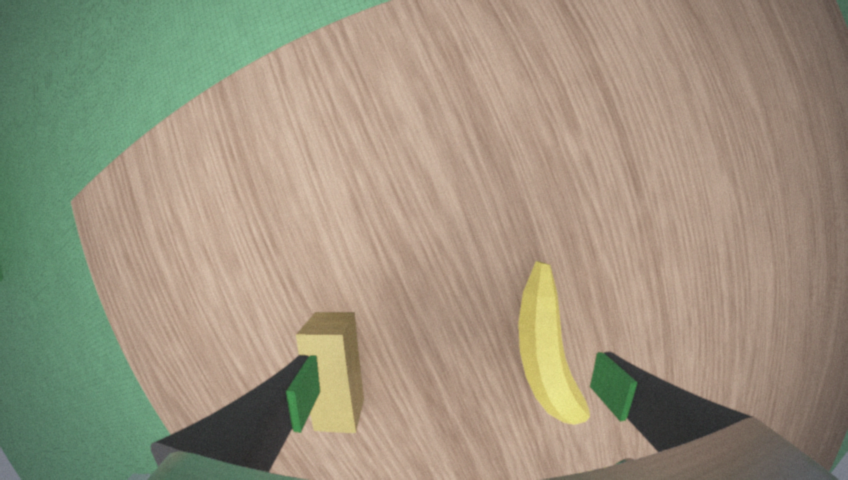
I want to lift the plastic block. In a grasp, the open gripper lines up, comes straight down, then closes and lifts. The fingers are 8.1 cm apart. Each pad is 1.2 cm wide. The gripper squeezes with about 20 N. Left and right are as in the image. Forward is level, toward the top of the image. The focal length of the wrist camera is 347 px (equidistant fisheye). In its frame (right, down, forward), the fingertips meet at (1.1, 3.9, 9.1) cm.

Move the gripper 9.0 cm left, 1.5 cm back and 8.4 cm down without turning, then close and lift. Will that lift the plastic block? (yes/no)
no

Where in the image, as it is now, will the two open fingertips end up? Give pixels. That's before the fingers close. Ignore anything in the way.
(215, 312) and (346, 323)

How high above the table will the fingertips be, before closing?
1.7 cm

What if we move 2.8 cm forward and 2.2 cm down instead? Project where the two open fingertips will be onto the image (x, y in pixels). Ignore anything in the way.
(330, 264) and (573, 267)

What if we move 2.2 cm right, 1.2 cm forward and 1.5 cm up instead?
(390, 362) and (684, 342)
